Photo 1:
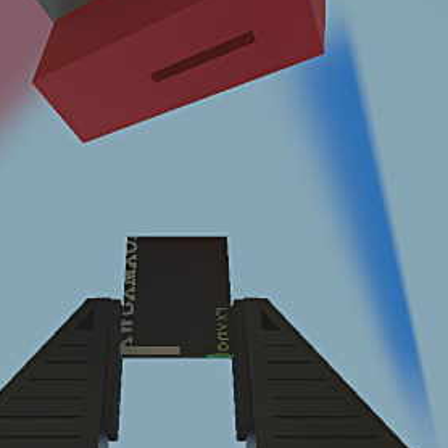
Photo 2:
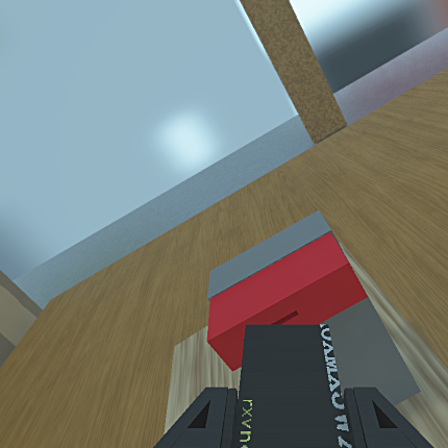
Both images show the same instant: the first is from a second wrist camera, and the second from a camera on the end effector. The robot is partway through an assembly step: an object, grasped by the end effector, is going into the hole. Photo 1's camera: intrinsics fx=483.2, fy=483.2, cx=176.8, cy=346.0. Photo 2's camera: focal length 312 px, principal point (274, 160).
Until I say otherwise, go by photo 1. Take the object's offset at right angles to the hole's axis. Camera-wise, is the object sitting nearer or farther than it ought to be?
farther

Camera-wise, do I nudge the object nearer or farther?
nearer

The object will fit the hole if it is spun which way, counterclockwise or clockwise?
counterclockwise

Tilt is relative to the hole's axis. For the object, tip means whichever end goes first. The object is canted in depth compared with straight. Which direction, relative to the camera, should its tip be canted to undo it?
Toward the camera

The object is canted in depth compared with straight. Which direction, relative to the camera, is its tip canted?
Away from the camera

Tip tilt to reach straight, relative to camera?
5.1° toward the camera.

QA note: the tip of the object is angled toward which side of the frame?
Left

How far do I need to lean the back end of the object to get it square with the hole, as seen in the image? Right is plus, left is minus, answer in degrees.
-7.3°
